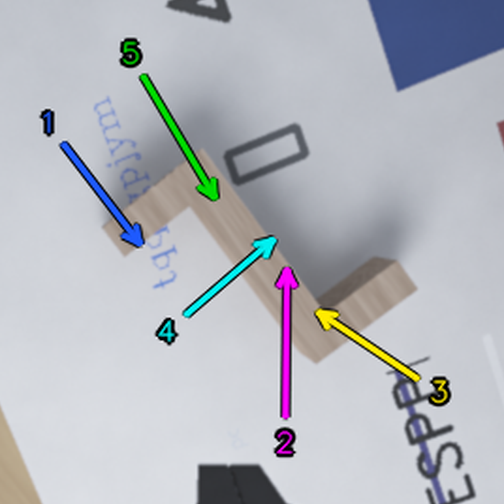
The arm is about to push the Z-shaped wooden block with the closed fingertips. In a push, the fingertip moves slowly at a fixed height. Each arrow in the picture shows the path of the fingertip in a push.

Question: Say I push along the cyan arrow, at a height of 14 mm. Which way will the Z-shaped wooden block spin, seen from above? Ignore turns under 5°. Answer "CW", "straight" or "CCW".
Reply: straight
